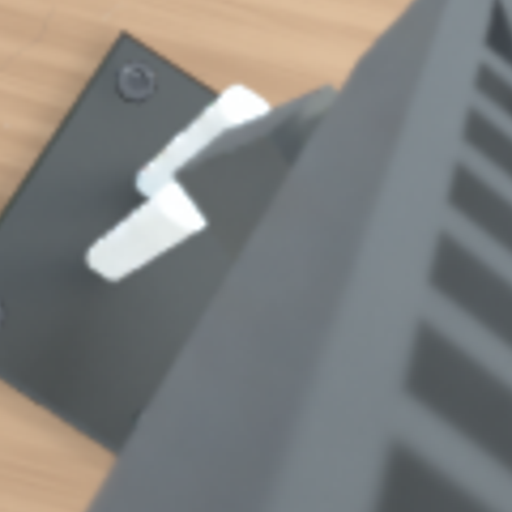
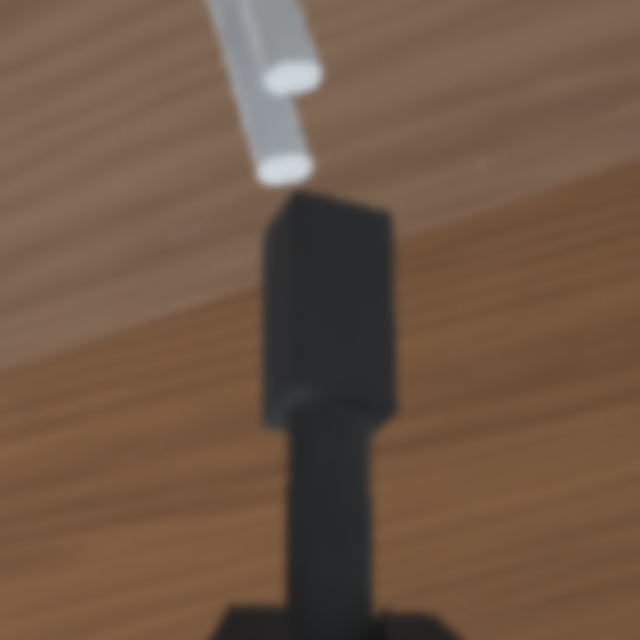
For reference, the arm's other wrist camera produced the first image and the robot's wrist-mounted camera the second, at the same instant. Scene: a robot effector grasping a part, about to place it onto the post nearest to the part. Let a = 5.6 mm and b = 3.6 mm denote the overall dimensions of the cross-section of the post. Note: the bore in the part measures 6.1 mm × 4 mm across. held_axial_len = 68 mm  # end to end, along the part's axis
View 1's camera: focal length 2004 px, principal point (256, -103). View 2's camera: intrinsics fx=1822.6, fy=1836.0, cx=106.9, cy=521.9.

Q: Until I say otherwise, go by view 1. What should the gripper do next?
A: Tilt the part's tail end 15 degrees left and 3 degrees down in the image, pivoting on its leading end. Roll it 19 degrees counterclockwise, as seen from its tail end. Move the part 0.7 mm left and 1.2 mm up in the image. Then slide it straight on.
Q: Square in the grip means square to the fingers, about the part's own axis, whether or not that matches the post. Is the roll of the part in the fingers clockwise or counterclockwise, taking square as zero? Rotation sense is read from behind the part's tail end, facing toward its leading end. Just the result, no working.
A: clockwise
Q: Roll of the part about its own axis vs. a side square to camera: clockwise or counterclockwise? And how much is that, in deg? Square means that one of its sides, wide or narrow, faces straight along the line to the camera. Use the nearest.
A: counterclockwise, 18 degrees
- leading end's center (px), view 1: (228, 193)
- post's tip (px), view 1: (185, 206)
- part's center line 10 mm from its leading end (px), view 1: (277, 175)
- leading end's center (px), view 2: (327, 221)
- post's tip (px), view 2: (293, 77)
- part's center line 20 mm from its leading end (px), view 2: (328, 411)
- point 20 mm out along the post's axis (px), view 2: (338, 219)
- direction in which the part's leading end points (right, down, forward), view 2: [0.05, -0.90, 0.44]
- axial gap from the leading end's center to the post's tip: 20.7 mm
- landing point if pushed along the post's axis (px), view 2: (281, 73)
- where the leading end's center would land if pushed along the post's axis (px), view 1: (192, 218)
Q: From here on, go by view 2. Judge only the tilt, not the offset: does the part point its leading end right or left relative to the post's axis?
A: right
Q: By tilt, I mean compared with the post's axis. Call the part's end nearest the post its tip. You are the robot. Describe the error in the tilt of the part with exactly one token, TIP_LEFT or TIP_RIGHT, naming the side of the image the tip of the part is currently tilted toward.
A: TIP_RIGHT
